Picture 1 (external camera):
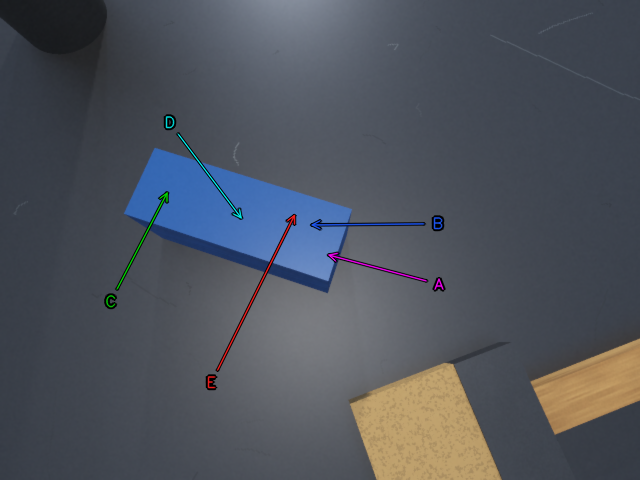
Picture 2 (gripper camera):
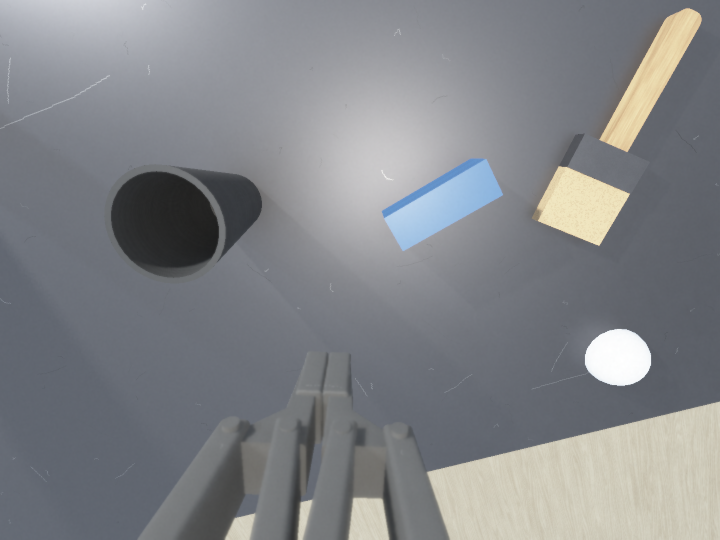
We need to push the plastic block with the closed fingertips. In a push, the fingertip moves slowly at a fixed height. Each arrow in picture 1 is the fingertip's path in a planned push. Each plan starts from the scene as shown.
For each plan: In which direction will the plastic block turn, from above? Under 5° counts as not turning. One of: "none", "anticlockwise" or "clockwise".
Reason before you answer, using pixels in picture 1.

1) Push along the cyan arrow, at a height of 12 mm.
Center of mass: [247, 225]
Path: [178, 133] to [241, 217]
The line of the push goes through the center of mass.
The fingertip meets that side 56° from head-on, so it slides along it, and the force ends up right of the center of mass.
That turns it counterclockwise.
Answer: anticlockwise

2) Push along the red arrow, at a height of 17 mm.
Center of mass: [247, 225]
Path: [217, 370] to [294, 215]
Looking along the push, its line passes 16 mm right of the center of mass.
Pushing on the right turns it counterclockwise.
Answer: anticlockwise
